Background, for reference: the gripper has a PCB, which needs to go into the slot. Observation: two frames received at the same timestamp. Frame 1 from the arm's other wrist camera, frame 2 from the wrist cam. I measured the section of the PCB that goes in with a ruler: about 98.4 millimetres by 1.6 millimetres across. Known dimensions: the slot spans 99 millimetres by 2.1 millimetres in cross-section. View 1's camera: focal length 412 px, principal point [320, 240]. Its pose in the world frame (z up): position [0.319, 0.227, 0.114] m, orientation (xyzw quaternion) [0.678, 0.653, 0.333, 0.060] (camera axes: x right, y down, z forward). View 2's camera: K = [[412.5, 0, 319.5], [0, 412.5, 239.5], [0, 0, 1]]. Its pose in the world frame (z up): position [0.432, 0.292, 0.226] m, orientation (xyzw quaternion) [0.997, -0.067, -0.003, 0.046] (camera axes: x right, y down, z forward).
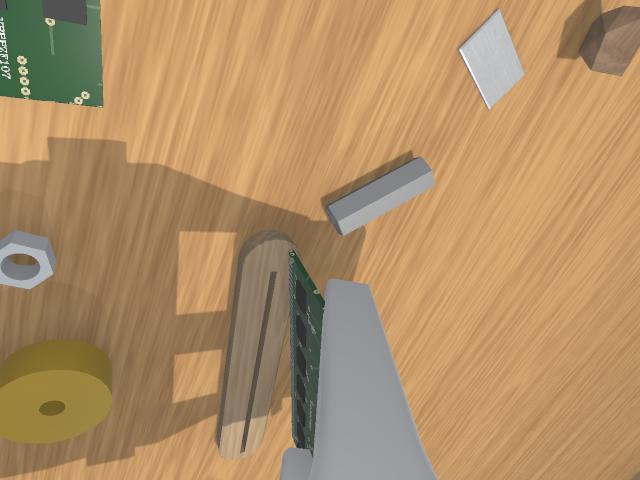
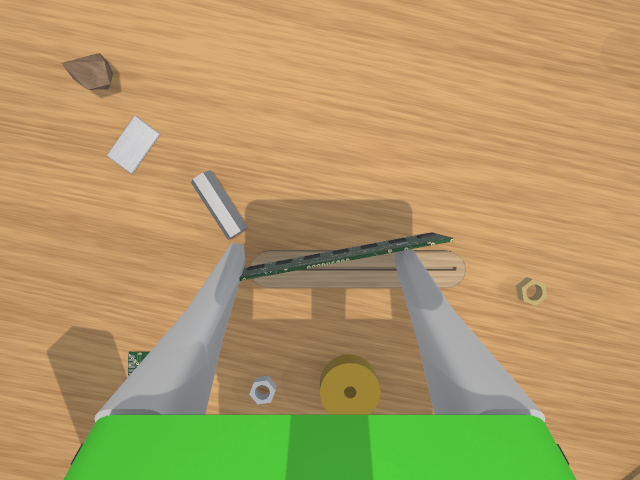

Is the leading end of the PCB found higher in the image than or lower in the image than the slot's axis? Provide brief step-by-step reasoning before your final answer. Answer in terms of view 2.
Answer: Leading end at [338, 251], slot at [364, 268]
Gap along the axis ≈ 6.8 mm
Pushed straight in, it lands at [337, 249]
Its miss has a component of 19.2 px up in the image
Scale that way ≈ 1.85 px/mm
Offset = 19.2 / 1.85 = 10.4 mm
Answer: Higher
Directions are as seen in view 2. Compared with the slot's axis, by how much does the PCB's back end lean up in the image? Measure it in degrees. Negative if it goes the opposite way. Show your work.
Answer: Leading end at [338, 251]
30 mm back along its center line: [341, 259]
If it were straight, that would be at [341, 259]
The difference has a component of 0.0 px up in the image
At about 2.23 px/mm, that's 0.0 / 2.23 = 0.0 mm
Its back end leans asin(0.0 / 30) = 0° that way
Answer: 0
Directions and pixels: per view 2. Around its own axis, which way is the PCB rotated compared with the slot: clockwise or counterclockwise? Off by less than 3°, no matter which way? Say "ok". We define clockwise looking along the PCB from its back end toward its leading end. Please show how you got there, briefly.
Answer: Across its leading end, its midline runs from [249, 267] to [427, 234]
Matched to the slot, that would run from [248, 251] to [428, 251]
So it's rolled about 11° counterclockwise
Answer: Counterclockwise
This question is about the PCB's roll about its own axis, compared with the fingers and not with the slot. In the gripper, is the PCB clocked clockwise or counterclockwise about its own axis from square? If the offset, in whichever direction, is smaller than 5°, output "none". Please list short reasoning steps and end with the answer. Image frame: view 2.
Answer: Across its leading end, its midline runs from [249, 267] to [427, 234]
Square in the fingers, that would run from [248, 251] to [428, 251]
So it's rolled about 11° counterclockwise
Answer: Counterclockwise
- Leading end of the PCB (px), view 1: [292, 358]
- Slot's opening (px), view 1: [256, 375]
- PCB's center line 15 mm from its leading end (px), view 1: [306, 390]
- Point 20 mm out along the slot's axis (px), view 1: [270, 418]
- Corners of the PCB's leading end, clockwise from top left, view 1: [288, 256], [293, 255], [295, 430], [291, 431]
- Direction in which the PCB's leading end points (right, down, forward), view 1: [-0.37, -0.52, 0.77]
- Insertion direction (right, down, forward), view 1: [-0.37, -0.52, 0.77]
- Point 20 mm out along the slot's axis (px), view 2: [368, 275]
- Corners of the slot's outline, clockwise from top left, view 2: [275, 266], [452, 266], [452, 270], [275, 270]
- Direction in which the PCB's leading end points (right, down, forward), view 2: [0.00, -0.09, 1.00]
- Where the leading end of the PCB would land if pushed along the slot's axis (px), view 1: [286, 345]
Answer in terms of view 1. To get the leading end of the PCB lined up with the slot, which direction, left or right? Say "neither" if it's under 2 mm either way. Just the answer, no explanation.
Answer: Left
